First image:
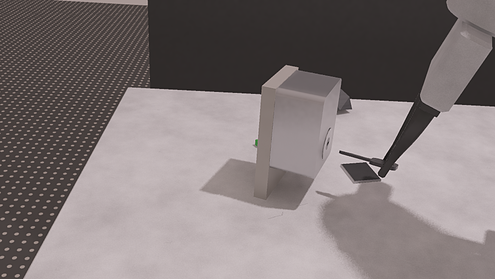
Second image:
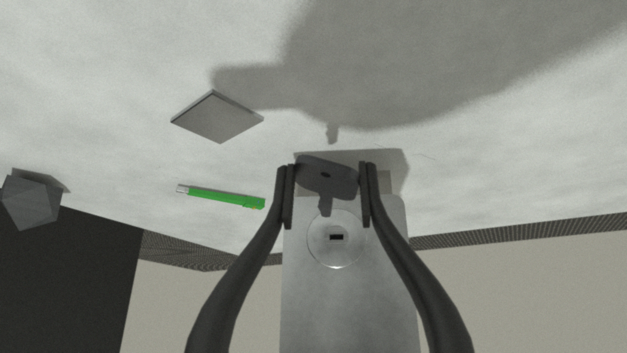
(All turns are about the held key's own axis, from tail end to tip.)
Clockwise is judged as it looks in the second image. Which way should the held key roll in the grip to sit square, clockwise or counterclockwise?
Counterclockwise

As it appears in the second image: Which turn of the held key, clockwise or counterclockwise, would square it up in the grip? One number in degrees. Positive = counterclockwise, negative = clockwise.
+18

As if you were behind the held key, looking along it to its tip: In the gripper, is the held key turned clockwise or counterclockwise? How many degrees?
Clockwise, 18°

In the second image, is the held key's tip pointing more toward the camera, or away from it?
Away

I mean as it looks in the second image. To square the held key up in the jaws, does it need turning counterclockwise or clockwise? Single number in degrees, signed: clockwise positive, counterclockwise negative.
-18
